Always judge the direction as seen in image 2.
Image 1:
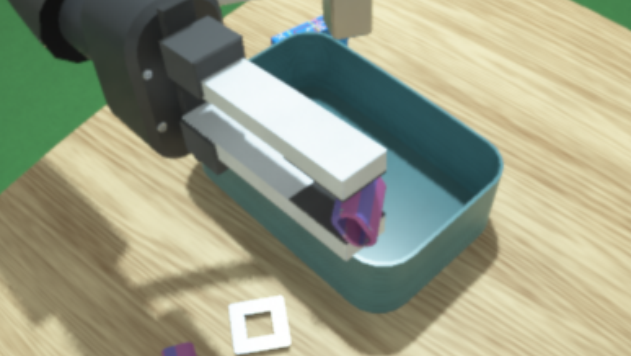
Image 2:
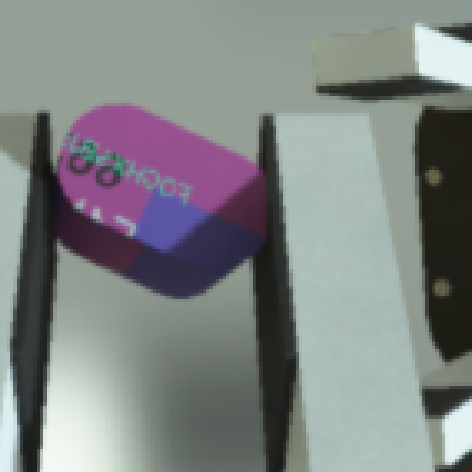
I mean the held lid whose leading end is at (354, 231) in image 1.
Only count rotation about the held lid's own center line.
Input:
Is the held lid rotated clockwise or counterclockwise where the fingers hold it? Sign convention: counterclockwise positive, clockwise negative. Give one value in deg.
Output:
-24
